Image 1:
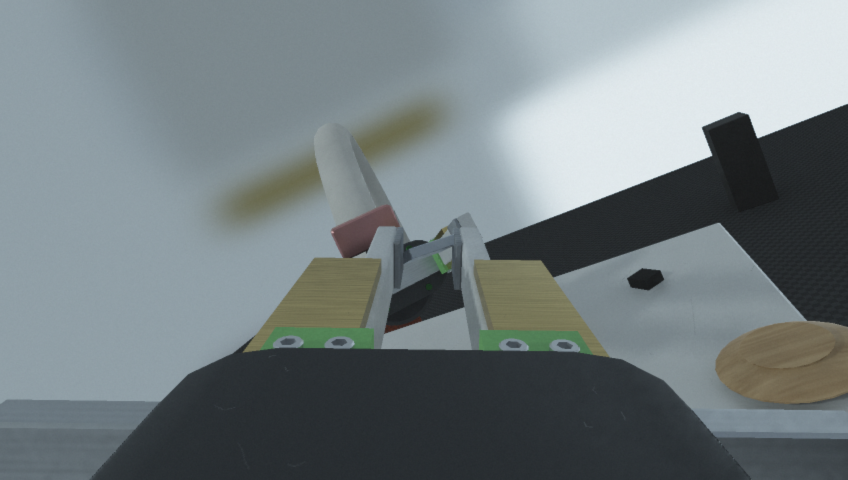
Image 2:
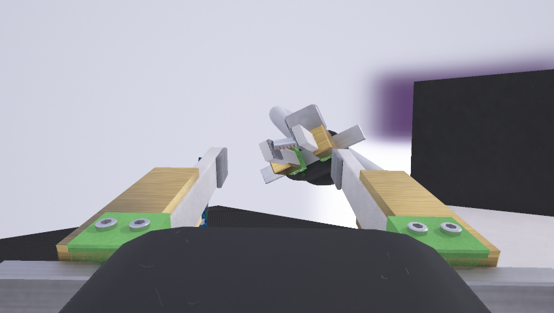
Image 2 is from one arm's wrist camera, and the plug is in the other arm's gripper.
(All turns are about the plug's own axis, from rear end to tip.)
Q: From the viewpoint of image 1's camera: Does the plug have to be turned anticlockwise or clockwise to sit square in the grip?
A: clockwise
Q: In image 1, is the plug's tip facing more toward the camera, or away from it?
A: away
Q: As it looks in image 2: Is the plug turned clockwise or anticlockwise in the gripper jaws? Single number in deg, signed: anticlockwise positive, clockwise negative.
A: -20
